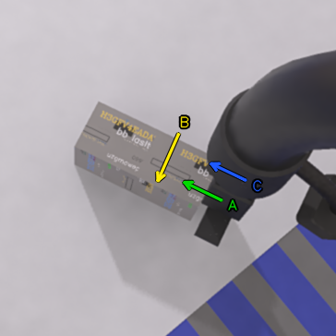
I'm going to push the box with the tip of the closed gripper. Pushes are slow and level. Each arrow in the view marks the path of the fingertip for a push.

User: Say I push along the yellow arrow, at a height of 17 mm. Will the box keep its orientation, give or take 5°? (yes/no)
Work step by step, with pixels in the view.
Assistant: The push goes from (178, 134) to (157, 180).
In the view, it goes mostly down.
The center of mass is at (145, 162). Projected to the push's height, it's at (144, 166).
The push's line passes right of the center of mass.
Pushing down, right of the center of mass, turns it clockwise.
Answer: no
